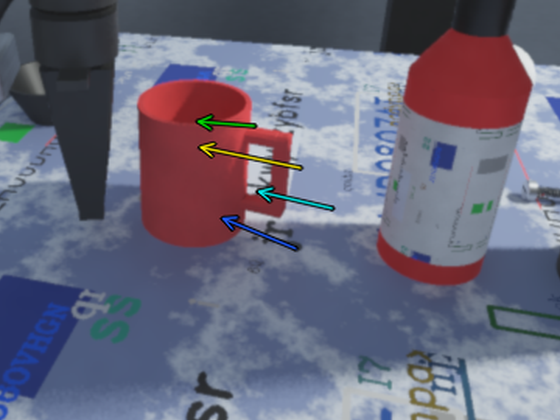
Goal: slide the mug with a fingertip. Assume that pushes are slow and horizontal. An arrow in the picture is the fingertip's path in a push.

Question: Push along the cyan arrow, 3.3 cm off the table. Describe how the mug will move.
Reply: It slides along with almost no turn.
